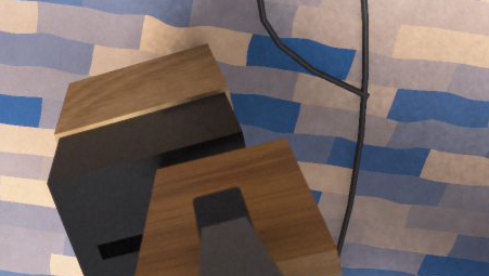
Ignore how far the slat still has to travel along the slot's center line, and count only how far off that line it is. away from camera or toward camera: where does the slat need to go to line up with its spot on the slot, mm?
away from camera, 28 mm

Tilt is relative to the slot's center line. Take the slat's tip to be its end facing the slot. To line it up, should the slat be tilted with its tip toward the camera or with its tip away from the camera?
Tilt it 7° with its tip toward the camera.

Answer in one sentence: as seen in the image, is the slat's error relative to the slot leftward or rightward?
Its error is rightward.

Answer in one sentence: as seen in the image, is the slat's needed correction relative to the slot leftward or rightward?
Its needed correction is leftward.

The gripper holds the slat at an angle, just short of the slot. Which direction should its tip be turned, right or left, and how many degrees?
Left, 5 degrees

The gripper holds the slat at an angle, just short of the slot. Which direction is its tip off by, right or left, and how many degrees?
Right, 5 degrees

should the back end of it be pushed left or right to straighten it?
right
